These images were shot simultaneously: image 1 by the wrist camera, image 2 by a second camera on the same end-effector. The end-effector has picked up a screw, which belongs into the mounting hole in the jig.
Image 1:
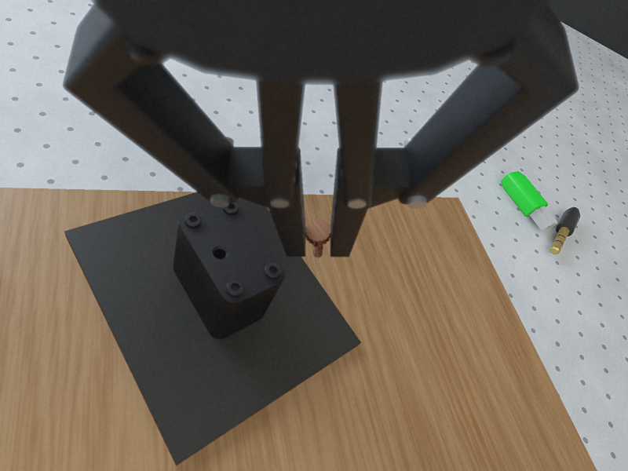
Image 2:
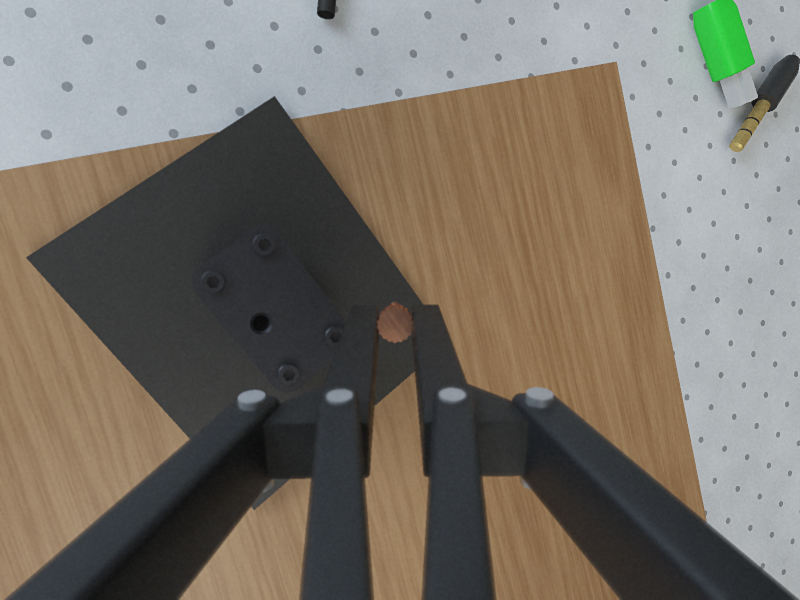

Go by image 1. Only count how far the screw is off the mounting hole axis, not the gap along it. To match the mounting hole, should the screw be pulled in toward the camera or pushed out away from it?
Pulled in
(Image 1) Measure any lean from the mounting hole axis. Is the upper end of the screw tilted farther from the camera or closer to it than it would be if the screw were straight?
closer
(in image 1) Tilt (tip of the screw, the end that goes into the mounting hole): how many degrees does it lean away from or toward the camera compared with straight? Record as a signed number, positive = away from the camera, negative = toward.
14°
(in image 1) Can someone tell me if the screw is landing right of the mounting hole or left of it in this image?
It's landing right of it.
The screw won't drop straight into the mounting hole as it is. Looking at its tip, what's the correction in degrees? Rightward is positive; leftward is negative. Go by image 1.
-15°
